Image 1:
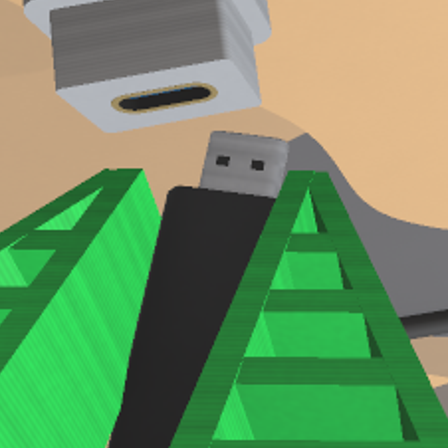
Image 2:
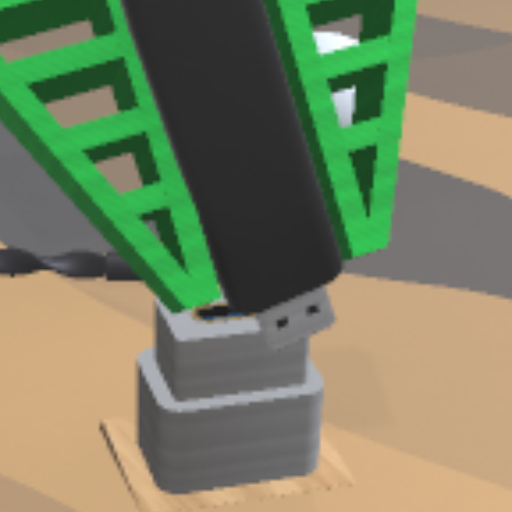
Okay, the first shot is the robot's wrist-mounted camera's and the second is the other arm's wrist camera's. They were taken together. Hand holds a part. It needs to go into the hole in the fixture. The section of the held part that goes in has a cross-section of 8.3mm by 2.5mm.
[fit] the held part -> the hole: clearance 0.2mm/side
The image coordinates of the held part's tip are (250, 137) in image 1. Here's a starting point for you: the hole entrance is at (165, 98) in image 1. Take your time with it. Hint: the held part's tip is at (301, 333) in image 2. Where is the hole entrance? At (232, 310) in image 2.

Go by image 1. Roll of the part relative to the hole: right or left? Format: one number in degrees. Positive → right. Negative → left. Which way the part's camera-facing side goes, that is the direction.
0
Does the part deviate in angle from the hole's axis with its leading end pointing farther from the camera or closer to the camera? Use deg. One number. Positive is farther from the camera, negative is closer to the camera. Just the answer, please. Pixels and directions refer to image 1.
-6
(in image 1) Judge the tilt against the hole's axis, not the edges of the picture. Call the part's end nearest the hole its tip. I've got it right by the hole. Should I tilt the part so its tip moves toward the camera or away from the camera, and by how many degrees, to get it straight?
Tip away from the camera, 6°
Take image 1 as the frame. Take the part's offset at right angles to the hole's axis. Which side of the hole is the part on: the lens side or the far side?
the far side
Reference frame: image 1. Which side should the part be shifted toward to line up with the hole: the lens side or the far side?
the lens side
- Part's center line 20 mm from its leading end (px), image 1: (210, 323)
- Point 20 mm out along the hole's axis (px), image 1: (188, 300)
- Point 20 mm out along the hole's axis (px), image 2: (239, 152)
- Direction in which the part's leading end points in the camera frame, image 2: [0.27, 0.80, 0.53]
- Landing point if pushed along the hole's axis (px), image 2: (300, 344)
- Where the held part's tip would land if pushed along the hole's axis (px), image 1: (248, 125)
